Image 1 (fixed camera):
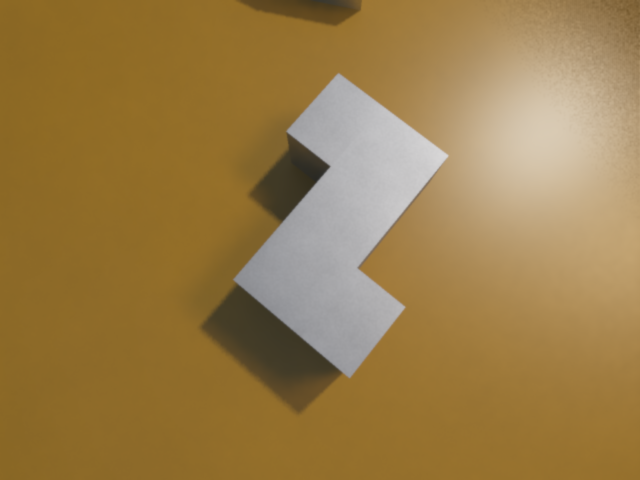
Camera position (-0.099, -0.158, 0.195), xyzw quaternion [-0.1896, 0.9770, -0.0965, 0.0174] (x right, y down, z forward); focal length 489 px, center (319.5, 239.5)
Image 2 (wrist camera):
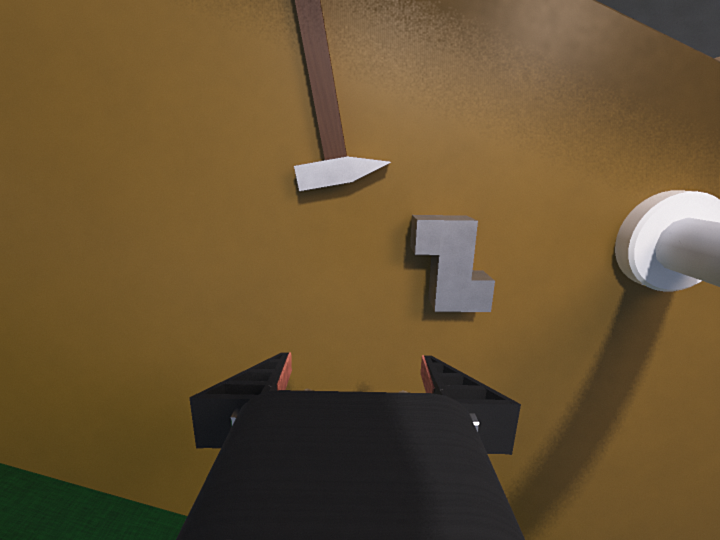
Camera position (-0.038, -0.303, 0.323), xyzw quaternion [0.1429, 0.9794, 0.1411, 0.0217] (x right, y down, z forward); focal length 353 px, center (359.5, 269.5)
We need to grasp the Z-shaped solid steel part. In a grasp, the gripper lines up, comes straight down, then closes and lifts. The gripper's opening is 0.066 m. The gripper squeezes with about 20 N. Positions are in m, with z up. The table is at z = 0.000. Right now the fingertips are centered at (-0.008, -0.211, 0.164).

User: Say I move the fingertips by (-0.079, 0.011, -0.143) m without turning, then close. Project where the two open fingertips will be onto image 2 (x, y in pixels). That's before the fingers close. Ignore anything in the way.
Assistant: (410, 263) and (484, 265)

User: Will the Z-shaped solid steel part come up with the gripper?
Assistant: Yes.

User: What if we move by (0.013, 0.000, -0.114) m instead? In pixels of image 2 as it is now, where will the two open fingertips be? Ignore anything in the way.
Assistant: (302, 292) and (383, 293)

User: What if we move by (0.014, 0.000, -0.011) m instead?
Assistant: (271, 356) and (392, 359)

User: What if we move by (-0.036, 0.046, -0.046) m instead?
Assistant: (379, 369) and (479, 371)

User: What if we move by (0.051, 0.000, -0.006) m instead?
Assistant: (203, 380) and (326, 383)
